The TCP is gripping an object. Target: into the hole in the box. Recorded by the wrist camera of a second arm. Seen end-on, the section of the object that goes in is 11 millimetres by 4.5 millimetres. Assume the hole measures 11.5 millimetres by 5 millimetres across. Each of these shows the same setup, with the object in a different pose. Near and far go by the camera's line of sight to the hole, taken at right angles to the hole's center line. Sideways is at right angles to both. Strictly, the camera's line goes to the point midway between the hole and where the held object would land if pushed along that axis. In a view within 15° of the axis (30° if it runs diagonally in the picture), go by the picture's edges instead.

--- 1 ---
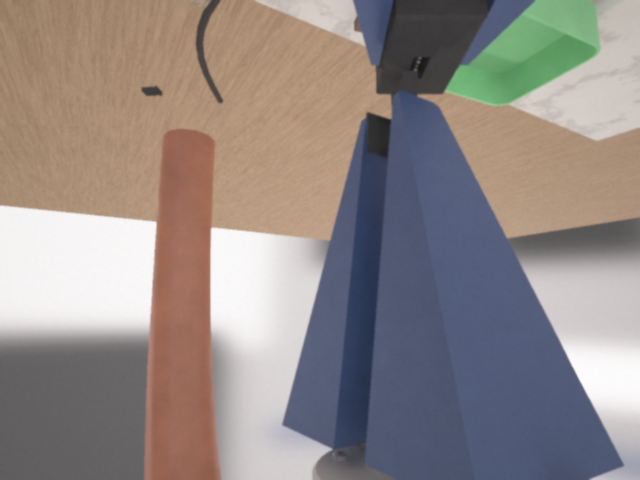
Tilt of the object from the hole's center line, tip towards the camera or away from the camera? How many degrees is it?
4° towards
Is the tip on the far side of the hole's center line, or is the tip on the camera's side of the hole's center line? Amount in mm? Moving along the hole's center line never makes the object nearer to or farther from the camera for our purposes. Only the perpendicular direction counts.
4 mm to the far side
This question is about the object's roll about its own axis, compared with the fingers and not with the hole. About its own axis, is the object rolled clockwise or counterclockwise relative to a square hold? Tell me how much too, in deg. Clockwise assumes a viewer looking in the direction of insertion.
31° counterclockwise
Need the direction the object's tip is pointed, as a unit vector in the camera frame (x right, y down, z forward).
[0.02, -1.00, 0.08]

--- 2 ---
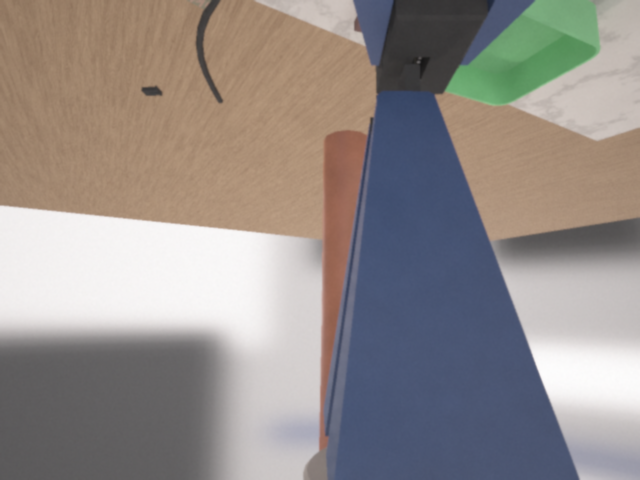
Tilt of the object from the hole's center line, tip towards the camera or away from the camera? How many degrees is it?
2° towards
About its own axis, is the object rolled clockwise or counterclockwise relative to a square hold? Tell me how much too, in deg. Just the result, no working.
0°
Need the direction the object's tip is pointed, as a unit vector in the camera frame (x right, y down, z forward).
[0.00, -0.99, 0.12]

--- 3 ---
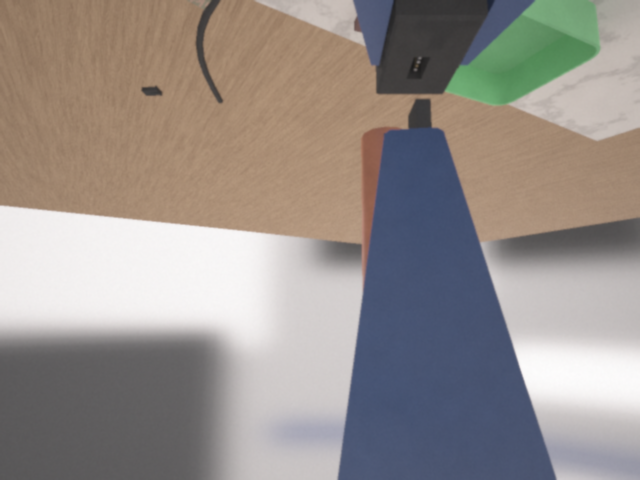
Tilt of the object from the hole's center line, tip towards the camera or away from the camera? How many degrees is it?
0°
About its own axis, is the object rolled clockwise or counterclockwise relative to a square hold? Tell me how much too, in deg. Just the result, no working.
6° clockwise
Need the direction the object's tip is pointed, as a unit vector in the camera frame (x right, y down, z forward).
[0.00, -0.99, 0.16]

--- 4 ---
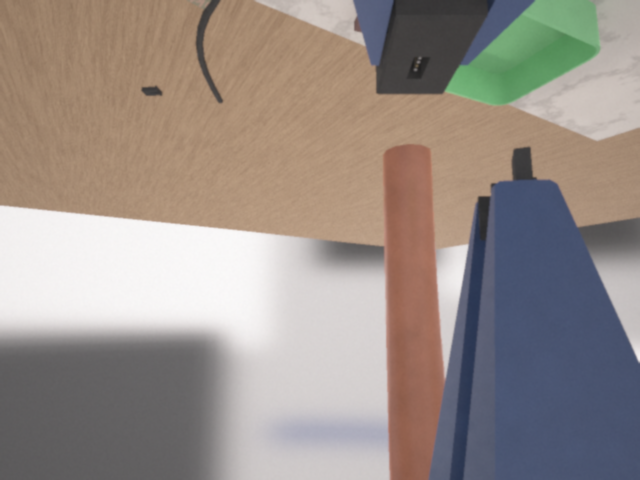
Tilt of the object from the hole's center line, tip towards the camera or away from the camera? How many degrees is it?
0°
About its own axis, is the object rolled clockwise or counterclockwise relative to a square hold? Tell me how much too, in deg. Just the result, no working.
16° counterclockwise
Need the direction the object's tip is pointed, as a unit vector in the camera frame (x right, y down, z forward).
[0.00, -0.99, 0.16]
